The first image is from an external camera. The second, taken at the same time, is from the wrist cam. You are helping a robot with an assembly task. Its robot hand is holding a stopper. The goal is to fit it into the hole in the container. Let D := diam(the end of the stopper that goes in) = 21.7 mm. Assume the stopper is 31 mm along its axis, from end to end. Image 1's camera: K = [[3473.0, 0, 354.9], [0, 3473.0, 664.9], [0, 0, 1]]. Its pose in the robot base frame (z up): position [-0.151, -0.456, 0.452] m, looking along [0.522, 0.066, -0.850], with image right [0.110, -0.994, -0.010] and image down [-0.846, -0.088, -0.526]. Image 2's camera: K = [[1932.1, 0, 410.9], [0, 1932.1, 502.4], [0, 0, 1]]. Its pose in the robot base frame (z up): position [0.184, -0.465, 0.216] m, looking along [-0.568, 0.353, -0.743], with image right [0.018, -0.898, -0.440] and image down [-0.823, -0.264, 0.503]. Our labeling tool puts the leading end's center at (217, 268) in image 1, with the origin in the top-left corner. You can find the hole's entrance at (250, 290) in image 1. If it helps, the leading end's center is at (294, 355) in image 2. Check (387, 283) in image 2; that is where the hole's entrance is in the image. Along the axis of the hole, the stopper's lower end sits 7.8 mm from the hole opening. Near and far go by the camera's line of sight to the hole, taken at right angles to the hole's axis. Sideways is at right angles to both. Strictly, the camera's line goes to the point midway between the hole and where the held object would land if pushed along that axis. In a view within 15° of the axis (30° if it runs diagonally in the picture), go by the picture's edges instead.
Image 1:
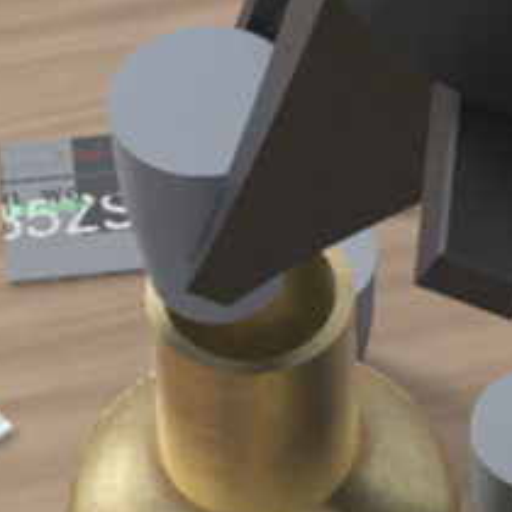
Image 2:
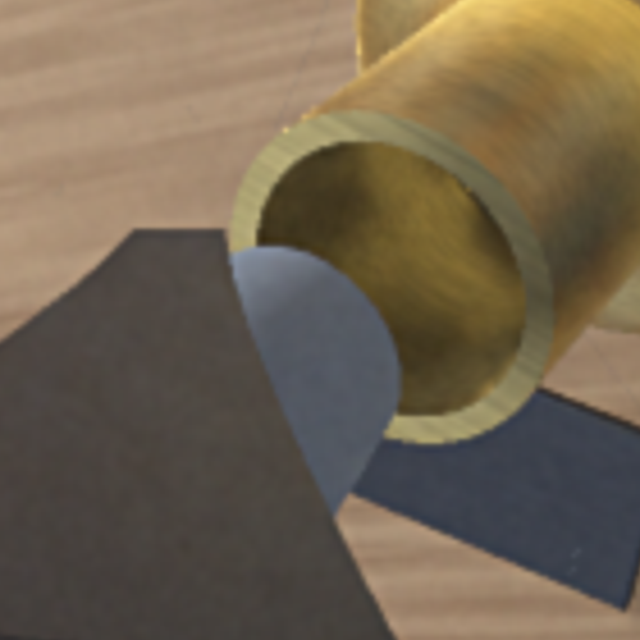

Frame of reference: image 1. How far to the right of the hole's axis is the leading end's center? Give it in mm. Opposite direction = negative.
-3.9

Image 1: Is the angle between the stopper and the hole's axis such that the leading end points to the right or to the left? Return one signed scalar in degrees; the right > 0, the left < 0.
0

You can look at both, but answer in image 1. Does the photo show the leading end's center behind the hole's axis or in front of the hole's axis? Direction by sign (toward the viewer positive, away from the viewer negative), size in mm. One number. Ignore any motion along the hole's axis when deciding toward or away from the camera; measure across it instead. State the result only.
2.3

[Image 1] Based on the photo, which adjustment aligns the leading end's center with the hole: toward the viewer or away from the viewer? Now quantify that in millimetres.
away, 2.3 mm
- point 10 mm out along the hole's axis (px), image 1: (247, 240)
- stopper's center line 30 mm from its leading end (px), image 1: (205, 107)
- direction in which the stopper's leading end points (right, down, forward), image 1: [0.01, 0.53, 0.85]
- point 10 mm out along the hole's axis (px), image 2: (322, 344)
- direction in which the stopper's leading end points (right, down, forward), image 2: [0.44, -0.50, 0.74]
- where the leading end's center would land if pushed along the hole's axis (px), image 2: (345, 308)
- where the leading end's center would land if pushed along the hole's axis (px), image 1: (220, 307)
